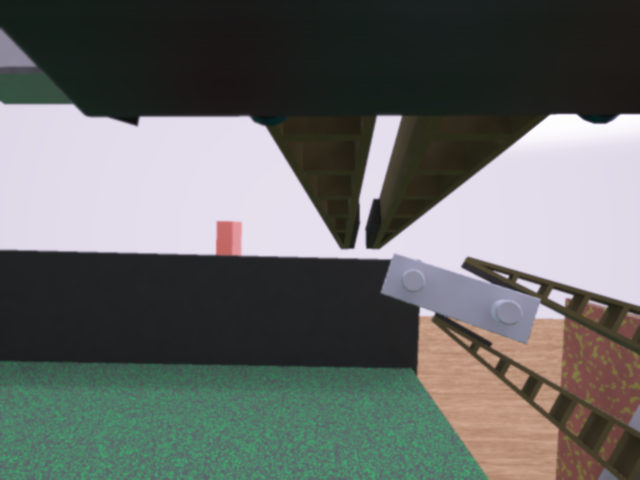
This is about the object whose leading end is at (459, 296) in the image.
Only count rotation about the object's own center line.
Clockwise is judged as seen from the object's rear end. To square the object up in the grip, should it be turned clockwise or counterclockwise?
Counterclockwise
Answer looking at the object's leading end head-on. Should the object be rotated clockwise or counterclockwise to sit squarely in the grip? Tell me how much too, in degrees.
10.7° clockwise
